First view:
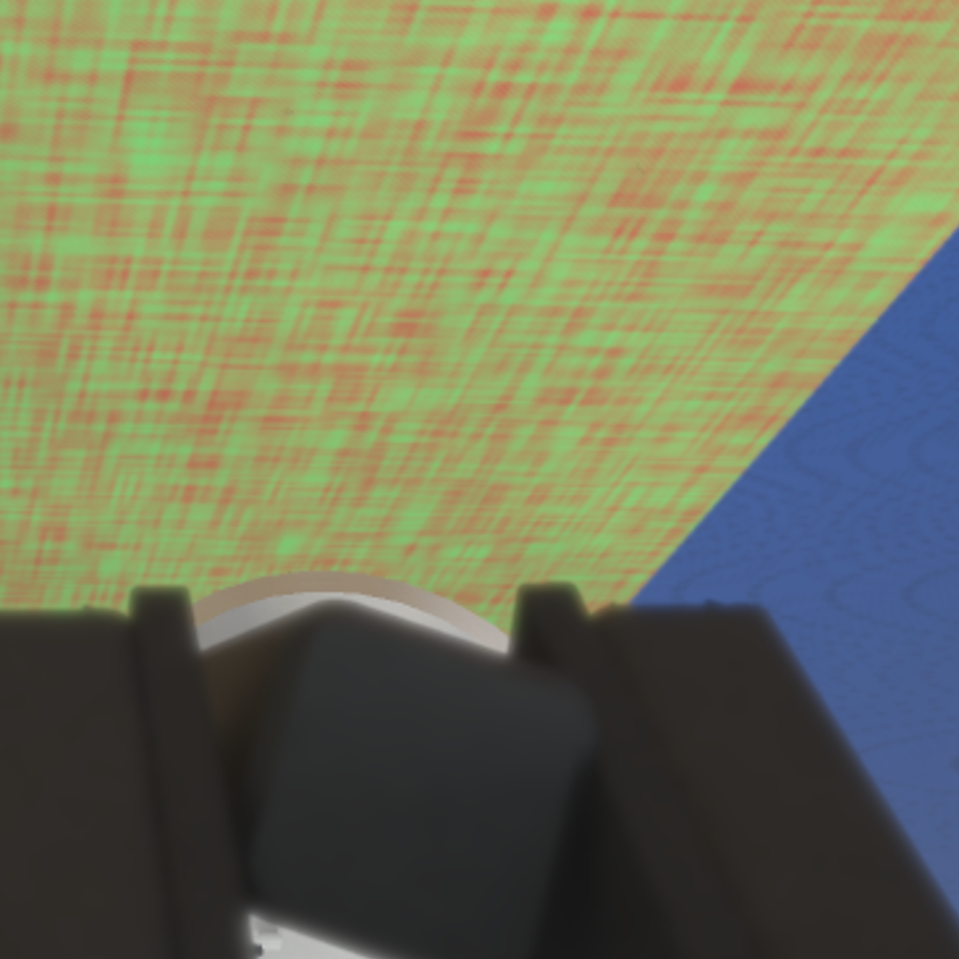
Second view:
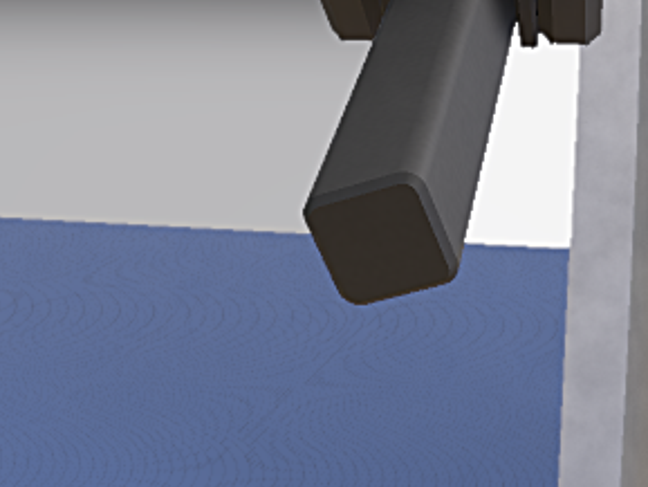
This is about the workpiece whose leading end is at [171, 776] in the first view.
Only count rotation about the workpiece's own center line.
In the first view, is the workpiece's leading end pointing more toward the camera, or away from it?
Away

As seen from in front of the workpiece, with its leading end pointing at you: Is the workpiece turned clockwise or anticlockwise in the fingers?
Anticlockwise

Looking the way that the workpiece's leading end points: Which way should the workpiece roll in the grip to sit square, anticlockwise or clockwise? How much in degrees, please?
19° anticlockwise
